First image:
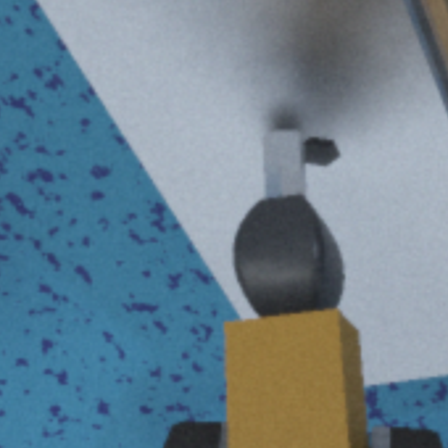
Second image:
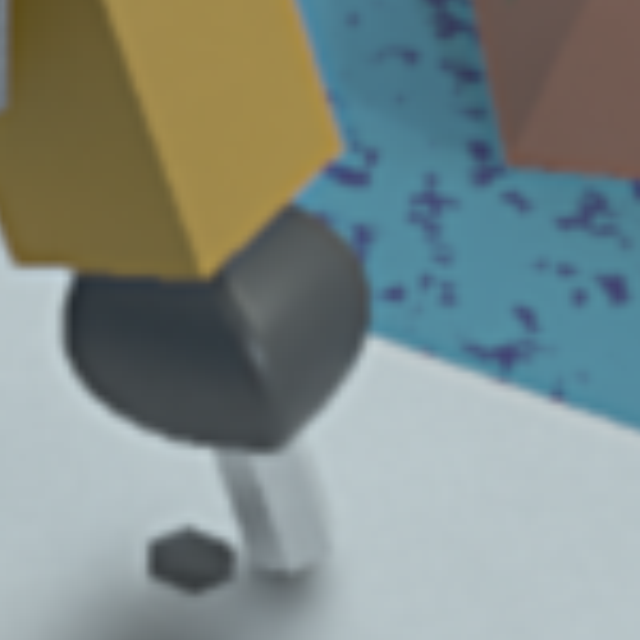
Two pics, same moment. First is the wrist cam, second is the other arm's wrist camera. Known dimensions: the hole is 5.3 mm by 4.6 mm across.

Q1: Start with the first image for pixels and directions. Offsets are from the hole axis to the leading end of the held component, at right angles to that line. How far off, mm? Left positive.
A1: 4 mm
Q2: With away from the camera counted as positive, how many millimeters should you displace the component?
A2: 3 mm
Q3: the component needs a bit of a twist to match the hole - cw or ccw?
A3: ccw
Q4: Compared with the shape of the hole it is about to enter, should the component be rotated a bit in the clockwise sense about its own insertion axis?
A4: No
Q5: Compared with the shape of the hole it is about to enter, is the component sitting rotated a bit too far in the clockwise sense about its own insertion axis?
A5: Yes
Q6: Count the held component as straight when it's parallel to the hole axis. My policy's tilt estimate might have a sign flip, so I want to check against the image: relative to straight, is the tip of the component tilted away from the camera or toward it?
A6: The tip is tilted toward the camera.
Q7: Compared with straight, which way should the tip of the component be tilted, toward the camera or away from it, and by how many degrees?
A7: Away from the camera, 23°
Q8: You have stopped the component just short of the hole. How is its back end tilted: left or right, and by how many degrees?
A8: Right, 9°
